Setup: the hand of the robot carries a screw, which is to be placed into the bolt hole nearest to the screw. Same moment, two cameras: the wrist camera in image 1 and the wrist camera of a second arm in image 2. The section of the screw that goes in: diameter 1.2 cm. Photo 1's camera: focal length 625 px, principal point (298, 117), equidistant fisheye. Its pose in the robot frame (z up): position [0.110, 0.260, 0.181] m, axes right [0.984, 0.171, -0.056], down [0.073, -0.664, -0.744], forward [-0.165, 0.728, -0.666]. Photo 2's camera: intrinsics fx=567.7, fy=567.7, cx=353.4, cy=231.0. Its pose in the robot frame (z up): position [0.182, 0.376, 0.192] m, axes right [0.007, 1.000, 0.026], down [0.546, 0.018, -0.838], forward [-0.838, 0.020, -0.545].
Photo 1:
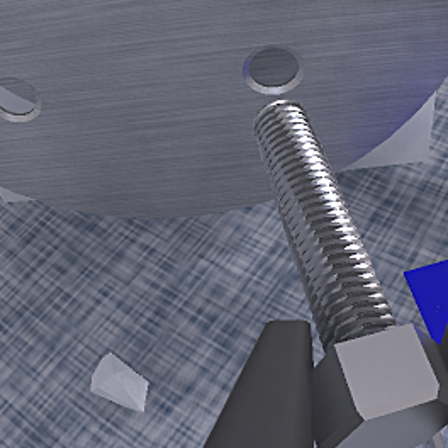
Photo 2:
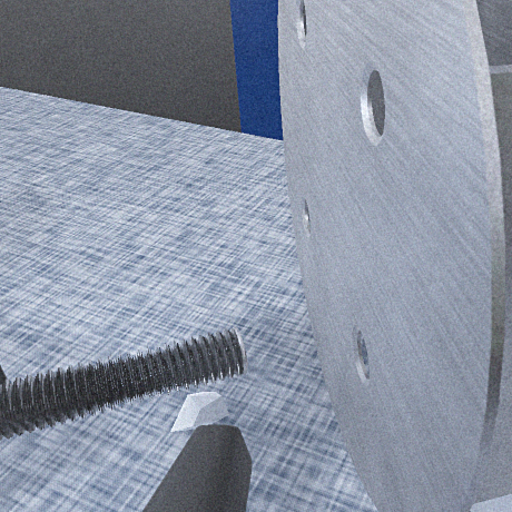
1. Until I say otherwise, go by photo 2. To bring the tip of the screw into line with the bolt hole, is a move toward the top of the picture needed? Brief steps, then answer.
Tip at (241, 350), bolt hole at (360, 355)
Gap along the axis ≈ 29.6 mm
Pushed straight in, it lands at (362, 329)
Its miss has a component of 25.5 px toward the top of the picture
Scale that way ≈ 4.04 px/mm
Offset = 25.5 / 4.04 = 6.3 mm
Answer: no
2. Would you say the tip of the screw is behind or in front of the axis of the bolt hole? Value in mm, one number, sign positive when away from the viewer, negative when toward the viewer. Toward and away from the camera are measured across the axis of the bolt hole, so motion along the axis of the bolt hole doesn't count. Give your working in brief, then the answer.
Photo 2: tip at (241, 350), bolt hole at (360, 355)
Photo 1: tip at (280, 121), bolt hole at (273, 70)
Let g be the gap along the axis, d the offset away from photo 2's camera, and s the offset downward in photo 2
s ≈ -6.3 mm
In photo 2 it looks 27.4 mm out along the axis: 0.98 g + 0.22 d = 27.4
In photo 1 it looks 0.2 mm across the axis (right is positive): -0.7 d + 0.71 s = 0.2
Solving: g = 29.5 mm, d = -6.7 mm
Answer: -6.7
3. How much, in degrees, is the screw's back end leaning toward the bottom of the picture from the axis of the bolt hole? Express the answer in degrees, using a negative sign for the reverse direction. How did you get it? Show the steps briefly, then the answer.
Tip at (241, 350)
30 mm back along its center line: (103, 384)
If it were straight, that would be at (105, 374)
The difference has a component of 10.5 px toward the bottom of the picture
At about 4.67 px/mm, that's 10.5 / 4.67 = 2.2 mm
Its back end leans asin(2.2 / 30) = 4° that way, so its tip points toward the top of the picture
Answer: 4
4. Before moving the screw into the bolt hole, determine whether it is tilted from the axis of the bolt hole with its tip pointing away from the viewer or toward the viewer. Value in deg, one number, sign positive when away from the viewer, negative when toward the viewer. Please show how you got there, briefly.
If it were straight, the screw would be seen about 89° from end-on
It's seen about 80° from end-on
Its back end leans 89 - 80 = 9° toward the viewer, so its tip points away from the viewer
Answer: 9
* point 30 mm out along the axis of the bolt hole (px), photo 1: (282, 154)
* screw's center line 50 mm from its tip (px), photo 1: (354, 320)
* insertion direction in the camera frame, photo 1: [-0.09, -0.66, 0.75]
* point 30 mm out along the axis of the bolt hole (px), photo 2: (242, 377)
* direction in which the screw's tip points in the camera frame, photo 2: [0.91, -0.16, 0.39]
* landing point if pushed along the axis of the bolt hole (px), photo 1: (271, 40)
